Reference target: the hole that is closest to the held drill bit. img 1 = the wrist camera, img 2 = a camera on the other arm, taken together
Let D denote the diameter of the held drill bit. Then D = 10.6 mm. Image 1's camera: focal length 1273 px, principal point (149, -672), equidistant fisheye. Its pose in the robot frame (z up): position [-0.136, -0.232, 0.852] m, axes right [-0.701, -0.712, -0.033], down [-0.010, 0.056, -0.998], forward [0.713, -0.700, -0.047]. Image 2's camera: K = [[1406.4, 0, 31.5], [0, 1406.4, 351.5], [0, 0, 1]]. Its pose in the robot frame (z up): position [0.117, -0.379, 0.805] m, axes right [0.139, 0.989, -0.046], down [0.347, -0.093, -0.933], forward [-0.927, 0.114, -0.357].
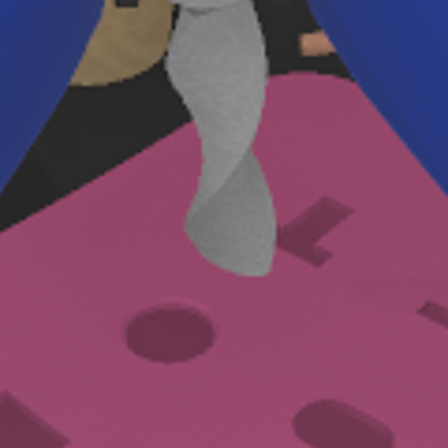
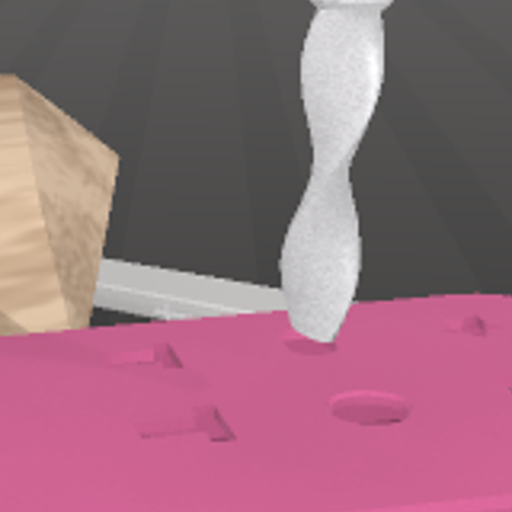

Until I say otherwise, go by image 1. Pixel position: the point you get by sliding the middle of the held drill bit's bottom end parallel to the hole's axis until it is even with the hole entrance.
(232, 312)
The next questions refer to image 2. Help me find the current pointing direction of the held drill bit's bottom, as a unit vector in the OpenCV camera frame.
[-0.04, 0.94, 0.33]
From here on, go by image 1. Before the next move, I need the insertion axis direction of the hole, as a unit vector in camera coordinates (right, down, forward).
[0.03, 1.00, 0.05]
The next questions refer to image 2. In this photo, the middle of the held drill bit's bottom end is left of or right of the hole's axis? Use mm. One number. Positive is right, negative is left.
-8
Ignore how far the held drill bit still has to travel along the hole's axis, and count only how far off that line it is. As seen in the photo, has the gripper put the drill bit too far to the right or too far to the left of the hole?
It has put it too far to the left.
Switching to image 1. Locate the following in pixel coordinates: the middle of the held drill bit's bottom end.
(232, 255)
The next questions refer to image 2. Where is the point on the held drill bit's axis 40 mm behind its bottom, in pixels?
(346, 33)
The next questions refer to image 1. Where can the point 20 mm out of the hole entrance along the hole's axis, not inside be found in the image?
(165, 219)
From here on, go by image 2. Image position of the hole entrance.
(369, 407)
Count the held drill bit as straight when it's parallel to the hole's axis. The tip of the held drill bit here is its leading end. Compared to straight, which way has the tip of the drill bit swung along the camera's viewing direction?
Toward the camera
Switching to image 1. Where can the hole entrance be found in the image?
(170, 329)
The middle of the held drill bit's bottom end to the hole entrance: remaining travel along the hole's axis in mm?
11 mm
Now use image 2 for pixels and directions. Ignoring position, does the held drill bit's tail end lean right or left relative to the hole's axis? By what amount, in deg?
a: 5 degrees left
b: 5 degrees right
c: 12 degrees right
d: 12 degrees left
b
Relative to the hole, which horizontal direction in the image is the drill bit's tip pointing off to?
Left
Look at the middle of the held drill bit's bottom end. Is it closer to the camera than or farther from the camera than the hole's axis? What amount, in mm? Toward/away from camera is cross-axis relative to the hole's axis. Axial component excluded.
Farther, 1 mm
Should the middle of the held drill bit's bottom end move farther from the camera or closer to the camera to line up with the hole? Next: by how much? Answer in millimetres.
Closer, 1 mm
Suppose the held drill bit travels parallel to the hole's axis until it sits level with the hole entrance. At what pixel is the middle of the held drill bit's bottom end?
(310, 402)
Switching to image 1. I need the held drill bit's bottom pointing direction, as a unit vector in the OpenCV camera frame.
[0.09, 0.99, 0.12]
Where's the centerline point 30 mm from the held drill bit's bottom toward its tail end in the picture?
(217, 79)
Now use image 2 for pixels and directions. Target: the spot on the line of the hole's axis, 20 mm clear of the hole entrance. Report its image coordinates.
(375, 268)
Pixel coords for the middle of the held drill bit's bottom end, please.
(312, 330)
